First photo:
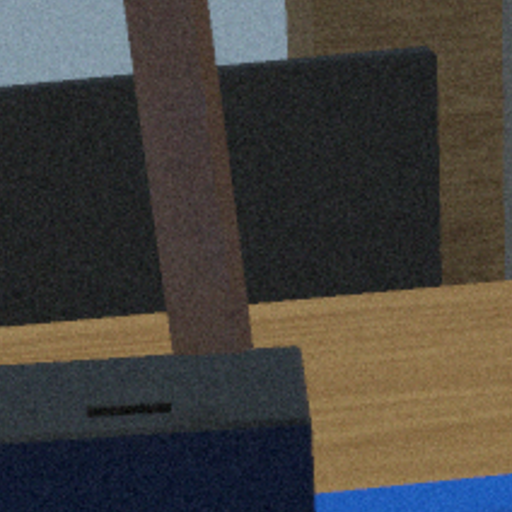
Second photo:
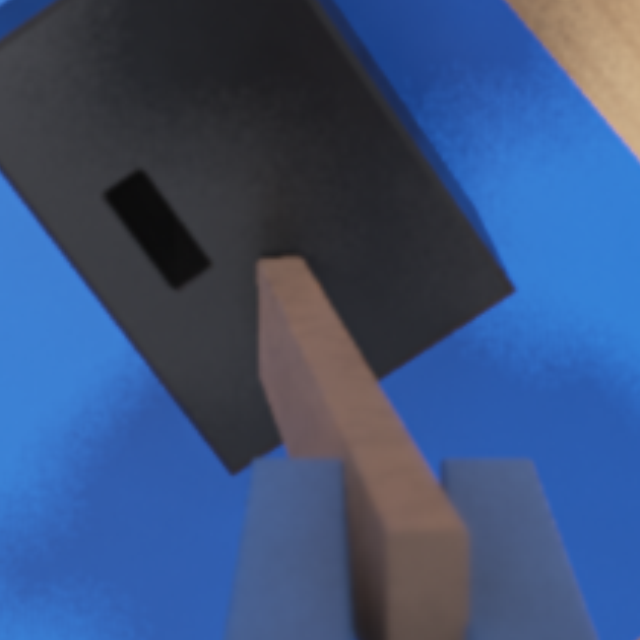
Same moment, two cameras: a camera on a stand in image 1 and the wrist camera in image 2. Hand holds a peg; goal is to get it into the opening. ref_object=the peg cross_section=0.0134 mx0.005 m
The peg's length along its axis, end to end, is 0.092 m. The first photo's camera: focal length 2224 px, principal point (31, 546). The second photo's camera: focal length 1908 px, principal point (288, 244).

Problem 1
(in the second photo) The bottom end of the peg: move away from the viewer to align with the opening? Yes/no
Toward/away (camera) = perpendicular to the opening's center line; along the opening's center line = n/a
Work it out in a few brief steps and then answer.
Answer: The second photo: tip at (281, 319), opening at (157, 231)
The first photo: tip at (212, 350), opening at (129, 409)
Let g be the gap along the axis, d the offset away from the second photo's camera, and s the offset to the right in the second photo
s ≈ 13.2 mm
In the second photo it looks 8.5 mm out along the axis: 0.29 g + 0.95 d - 0.1 s = 8.5
In the first photo it looks 8.5 mm out along the axis: 0.94 g - 0.19 d + 0.26 s = 8.5
Solving: g = 7.0 mm, d = 8.2 mm
Final answer: No
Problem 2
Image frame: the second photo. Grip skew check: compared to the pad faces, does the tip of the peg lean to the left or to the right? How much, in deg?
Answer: Left, 6°
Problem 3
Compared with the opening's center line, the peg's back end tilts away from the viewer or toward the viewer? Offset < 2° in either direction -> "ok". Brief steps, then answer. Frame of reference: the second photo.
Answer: If it were straight, the peg would be seen about 19° from end-on
It's seen about 13° from end-on
Its back end leans 19 - 13 = 6° toward the viewer, so its tip points away from the viewer
Final answer: Toward
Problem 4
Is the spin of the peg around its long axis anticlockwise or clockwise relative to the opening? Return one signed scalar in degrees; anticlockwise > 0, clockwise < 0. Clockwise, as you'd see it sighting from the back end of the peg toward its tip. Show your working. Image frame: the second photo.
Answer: Across its tip, its midline runs from (258, 319) to (304, 318)
Matched to the opening, that would run from (262, 332) to (300, 305)
So it's rolled about 34° clockwise
Final answer: -34
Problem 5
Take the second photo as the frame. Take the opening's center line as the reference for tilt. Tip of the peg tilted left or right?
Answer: Left
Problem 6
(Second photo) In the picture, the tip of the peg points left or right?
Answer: left
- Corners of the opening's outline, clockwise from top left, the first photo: (88, 406), (170, 401), (170, 411), (86, 417)
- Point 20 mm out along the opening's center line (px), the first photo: (120, 291)
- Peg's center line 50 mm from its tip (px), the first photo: (171, 44)
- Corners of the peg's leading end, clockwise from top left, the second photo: (257, 258), (304, 257), (305, 378), (259, 380)
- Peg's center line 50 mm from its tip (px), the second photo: (340, 445)
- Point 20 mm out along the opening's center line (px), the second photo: (153, 289)
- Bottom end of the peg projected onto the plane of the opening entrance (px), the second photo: (279, 298)
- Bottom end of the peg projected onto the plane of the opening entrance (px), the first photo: (215, 390)
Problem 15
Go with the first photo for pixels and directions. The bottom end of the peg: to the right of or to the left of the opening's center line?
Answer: Right
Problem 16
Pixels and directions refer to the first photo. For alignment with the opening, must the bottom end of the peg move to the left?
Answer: Yes
